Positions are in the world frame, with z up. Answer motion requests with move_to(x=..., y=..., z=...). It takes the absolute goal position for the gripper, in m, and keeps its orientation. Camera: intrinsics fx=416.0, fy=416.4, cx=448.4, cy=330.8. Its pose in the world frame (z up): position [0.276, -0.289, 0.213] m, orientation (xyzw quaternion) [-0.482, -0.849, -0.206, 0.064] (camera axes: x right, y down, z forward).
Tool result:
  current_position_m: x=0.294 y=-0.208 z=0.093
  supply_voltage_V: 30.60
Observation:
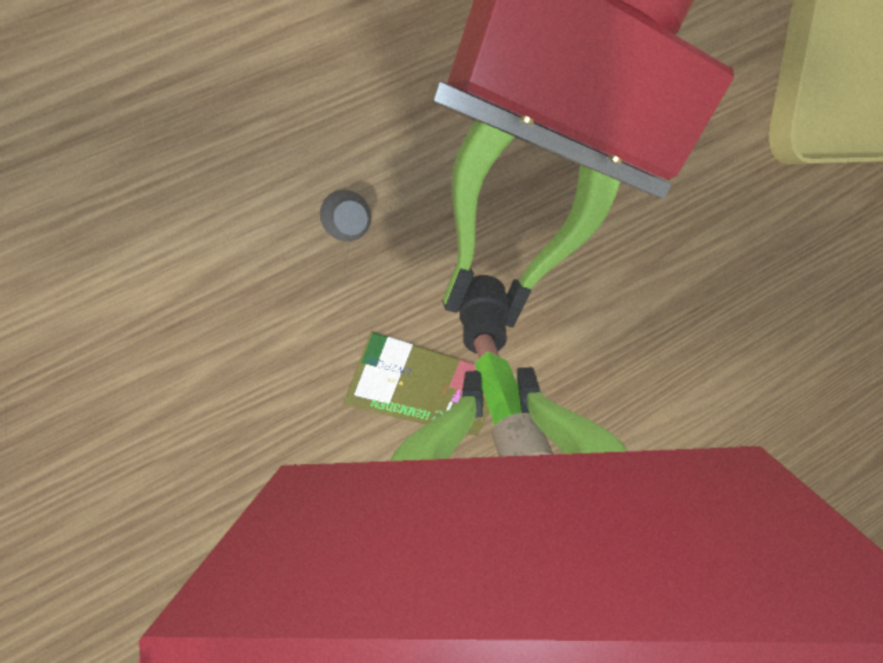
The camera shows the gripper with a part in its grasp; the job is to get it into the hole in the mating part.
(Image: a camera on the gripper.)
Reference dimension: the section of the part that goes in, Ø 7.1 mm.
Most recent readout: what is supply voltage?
30.60 V
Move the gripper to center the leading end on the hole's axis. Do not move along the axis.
move_to(x=0.294, y=-0.207, z=0.093)
